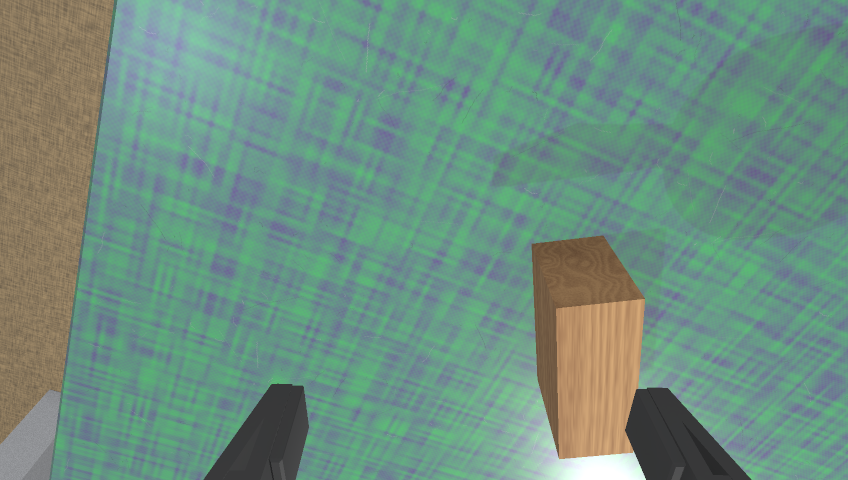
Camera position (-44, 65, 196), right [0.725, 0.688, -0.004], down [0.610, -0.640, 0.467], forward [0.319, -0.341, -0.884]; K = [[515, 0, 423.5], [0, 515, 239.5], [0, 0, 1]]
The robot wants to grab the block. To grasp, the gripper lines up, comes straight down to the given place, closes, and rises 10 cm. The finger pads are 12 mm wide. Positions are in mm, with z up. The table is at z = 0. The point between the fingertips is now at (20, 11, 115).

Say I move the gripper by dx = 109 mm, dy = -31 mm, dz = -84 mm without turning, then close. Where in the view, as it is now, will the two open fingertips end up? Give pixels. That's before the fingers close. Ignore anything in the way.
(496, 424) and (651, 425)

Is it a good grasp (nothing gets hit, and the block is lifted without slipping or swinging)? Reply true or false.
true
